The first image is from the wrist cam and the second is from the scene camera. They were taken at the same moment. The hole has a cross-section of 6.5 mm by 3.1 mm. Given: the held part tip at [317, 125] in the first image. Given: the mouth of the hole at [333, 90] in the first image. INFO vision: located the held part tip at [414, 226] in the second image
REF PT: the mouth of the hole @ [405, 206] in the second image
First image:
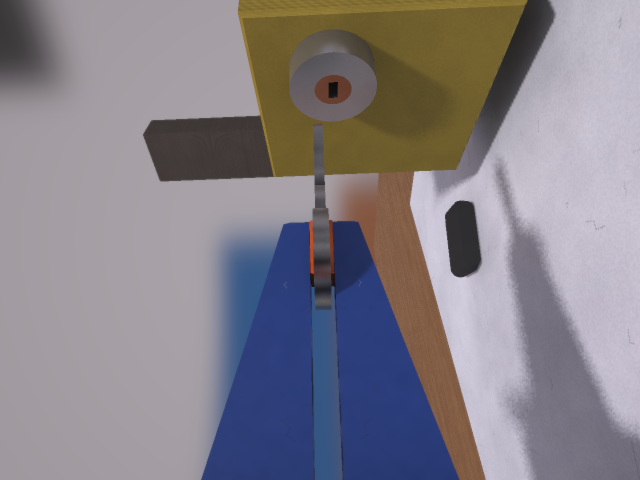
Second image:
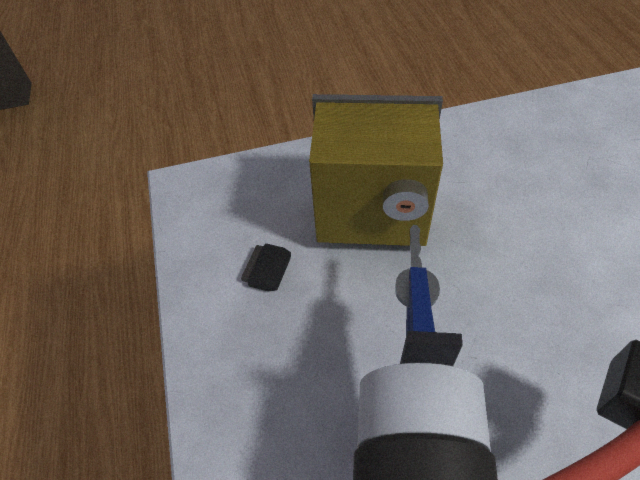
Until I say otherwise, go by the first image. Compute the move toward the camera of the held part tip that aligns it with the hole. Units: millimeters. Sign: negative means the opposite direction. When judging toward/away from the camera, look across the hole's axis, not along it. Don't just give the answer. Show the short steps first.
The first image: leading end at [317, 125], hole at [333, 90]
The second image: leading end at [414, 226], hole at [405, 206]
Let g be the gap along the axis, d the offset away from the first image's camera, and s the offset to the right in the first image
s ≈ -5.2 mm
In the first image it looks 9.5 mm out along the axis: 0.68 g + 0.74 d + 0.02 s = 9.5
In the second image it looks 5.2 mm across the axis (right is positive): -1.0 d - 0.09 s = 5.2
Solving: g = 19.3 mm, d = -4.7 mm
Answer: -4.7

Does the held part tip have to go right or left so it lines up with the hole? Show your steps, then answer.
Leading end at [317, 125], hole at [333, 90]
Gap along the axis ≈ 19.5 mm
Pushed straight in, it lands at [316, 79]
Its miss has a component of 16.1 px left
Scale that way ≈ 3.1 px/mm
Offset = 16.1 / 3.1 = 5.2 mm
Answer: right
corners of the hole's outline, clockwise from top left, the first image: [328, 82], [337, 81], [337, 97], [328, 97]
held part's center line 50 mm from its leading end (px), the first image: [322, 283]
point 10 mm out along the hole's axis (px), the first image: [334, 112]
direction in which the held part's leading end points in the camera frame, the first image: [-0.03, -0.88, 0.47]
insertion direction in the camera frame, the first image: [-0.03, -0.88, 0.47]
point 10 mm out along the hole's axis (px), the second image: [405, 219]
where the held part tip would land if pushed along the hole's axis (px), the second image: [413, 201]

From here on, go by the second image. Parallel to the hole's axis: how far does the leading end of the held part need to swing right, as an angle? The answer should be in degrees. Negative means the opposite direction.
0
